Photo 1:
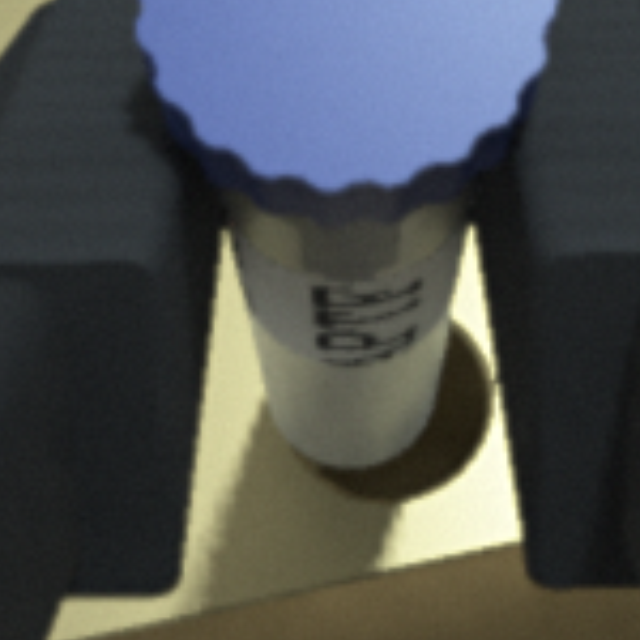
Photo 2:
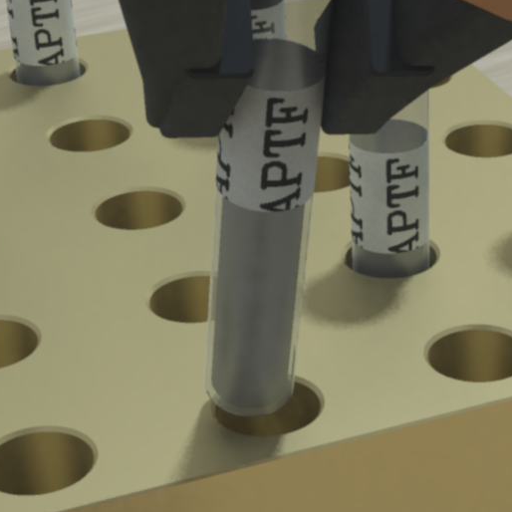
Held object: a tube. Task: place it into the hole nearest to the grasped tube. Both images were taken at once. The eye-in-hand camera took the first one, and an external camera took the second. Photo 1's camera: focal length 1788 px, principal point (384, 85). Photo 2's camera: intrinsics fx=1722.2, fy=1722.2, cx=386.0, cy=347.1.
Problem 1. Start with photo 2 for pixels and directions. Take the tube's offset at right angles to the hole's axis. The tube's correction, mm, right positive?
3 mm
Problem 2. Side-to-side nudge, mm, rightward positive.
3 mm
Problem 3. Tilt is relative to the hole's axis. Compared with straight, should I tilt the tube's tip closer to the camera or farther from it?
Closer to the camera.
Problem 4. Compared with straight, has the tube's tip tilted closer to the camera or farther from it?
Farther from the camera.
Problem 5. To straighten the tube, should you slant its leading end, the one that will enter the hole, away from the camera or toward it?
toward
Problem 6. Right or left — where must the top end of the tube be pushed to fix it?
It must be pushed to the left.
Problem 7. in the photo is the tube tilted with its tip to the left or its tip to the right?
left
